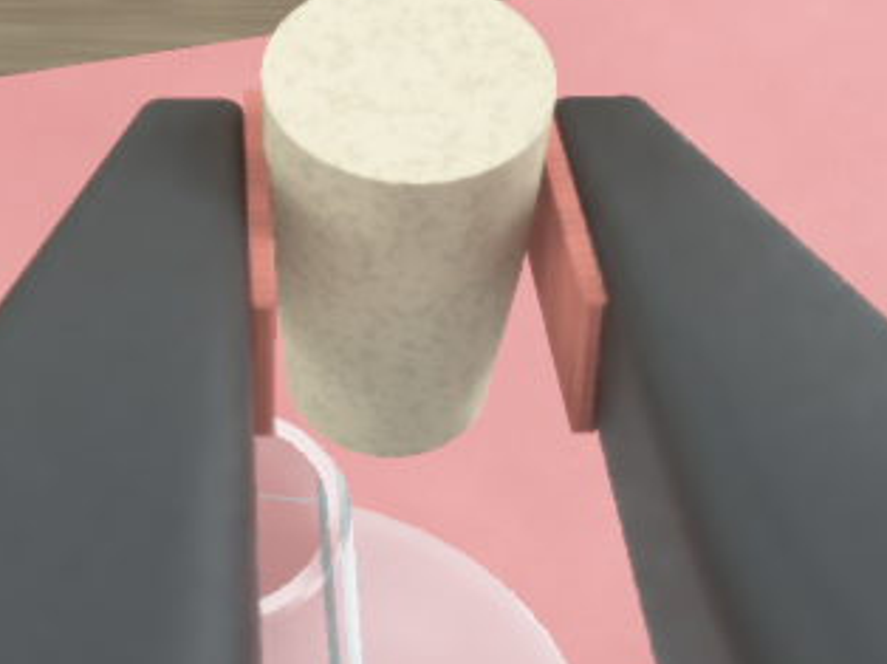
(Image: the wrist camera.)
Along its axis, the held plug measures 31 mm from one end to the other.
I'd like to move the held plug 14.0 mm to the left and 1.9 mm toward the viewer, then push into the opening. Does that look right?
Not yet. Swing the held plug's top 4° to the left and 4° away from the viewer, pivoting on its tip. Then make that move, and slide it straight in.
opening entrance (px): [211, 512]
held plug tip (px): [387, 374]
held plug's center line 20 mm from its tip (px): [400, 190]
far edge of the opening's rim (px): [206, 422]
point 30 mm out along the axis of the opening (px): [174, 234]
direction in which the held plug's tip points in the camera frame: [0.00, 0.71, 0.71]
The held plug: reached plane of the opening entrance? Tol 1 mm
no
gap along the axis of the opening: 11.9 mm
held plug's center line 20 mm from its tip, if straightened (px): [378, 177]
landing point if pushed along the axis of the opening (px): [391, 477]
